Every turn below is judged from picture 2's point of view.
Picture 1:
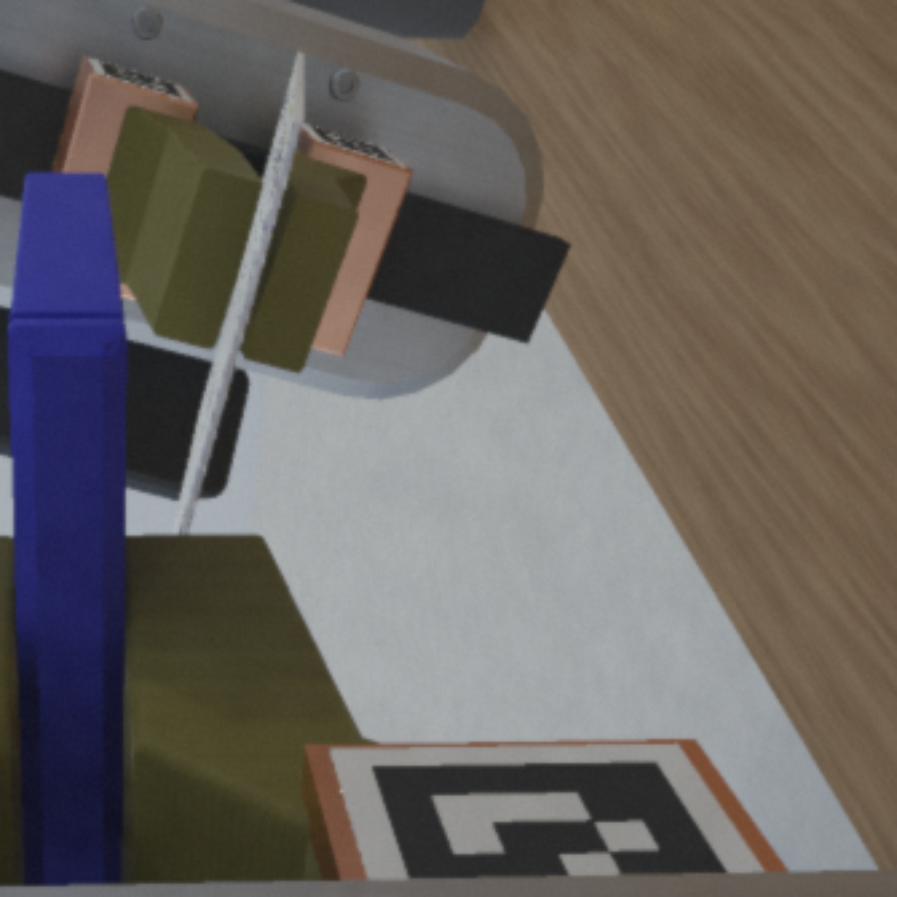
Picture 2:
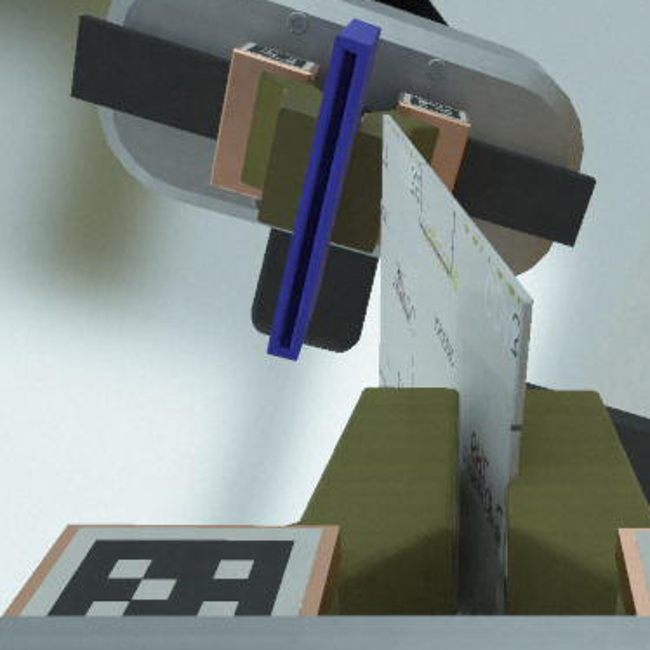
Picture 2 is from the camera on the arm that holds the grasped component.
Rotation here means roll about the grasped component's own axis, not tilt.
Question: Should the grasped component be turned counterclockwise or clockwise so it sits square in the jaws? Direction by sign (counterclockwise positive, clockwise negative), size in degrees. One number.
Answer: 3
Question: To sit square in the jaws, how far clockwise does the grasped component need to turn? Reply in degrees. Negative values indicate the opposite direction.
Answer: -3
